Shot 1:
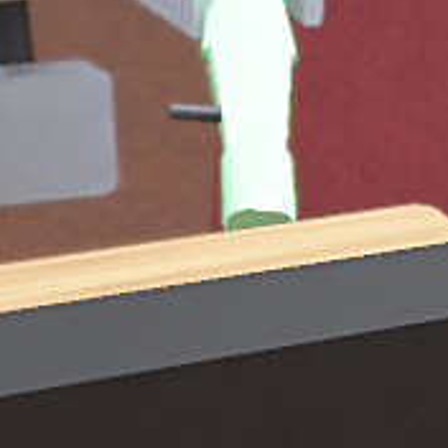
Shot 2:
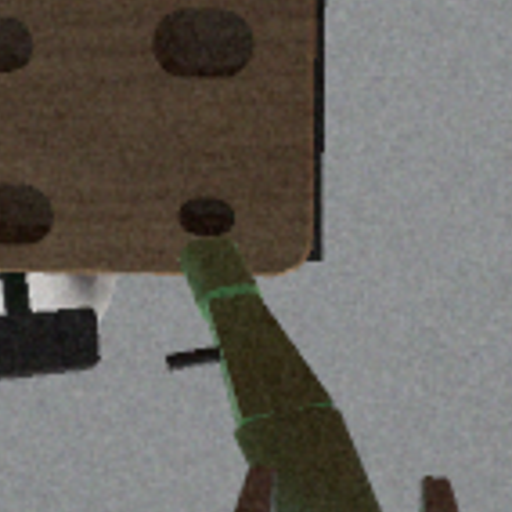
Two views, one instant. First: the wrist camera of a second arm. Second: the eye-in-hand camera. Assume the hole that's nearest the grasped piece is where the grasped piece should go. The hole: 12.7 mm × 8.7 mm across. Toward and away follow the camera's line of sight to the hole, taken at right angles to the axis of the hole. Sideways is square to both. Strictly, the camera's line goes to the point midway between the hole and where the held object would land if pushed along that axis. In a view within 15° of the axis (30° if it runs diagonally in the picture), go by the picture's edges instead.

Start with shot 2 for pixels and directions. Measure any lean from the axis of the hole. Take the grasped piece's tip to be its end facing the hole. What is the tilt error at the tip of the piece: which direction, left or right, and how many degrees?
Left, 22°
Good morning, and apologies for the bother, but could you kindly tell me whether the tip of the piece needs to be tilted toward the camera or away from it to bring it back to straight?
Away
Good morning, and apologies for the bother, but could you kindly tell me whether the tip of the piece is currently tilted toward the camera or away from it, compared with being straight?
Toward
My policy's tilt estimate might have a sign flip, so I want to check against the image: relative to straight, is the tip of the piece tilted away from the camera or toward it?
The tip is tilted toward the camera.
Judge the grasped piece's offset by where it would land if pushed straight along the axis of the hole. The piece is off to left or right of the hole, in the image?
Right
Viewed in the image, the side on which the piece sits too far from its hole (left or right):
Right
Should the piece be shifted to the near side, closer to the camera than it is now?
No
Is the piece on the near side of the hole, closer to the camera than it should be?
Yes
